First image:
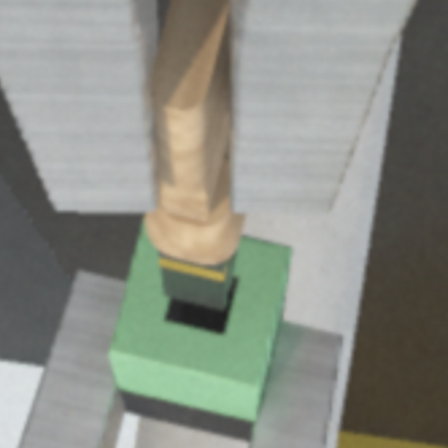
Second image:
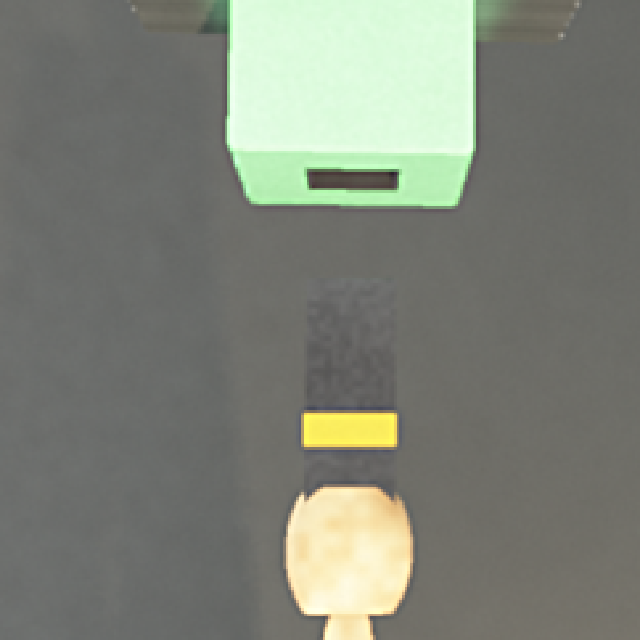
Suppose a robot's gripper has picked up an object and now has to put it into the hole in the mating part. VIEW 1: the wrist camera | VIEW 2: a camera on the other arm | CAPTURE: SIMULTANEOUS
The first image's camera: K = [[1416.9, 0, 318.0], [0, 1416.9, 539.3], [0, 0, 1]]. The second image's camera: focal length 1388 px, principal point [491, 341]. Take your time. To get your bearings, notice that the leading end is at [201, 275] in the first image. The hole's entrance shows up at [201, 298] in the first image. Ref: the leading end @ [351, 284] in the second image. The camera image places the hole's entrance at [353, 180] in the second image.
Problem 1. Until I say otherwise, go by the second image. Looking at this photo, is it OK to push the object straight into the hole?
Yes. It's lined up and straight, so slide it straight in.
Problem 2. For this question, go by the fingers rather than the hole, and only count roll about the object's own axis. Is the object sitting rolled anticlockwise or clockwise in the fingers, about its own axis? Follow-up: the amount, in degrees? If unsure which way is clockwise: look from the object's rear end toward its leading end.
14 degrees clockwise
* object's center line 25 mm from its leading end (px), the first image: [197, 199]
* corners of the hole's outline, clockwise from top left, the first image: [179, 263], [237, 278], [223, 334], [165, 319]
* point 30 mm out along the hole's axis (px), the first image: [197, 215]
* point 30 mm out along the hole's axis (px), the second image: [350, 521]
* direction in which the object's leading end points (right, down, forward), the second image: [0.00, -0.99, 0.13]
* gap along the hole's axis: 9 mm
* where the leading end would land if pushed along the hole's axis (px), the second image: [352, 180]
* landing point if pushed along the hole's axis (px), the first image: [202, 298]
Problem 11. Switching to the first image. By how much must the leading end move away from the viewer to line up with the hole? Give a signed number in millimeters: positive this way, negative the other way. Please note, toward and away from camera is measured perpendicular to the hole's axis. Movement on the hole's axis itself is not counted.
0
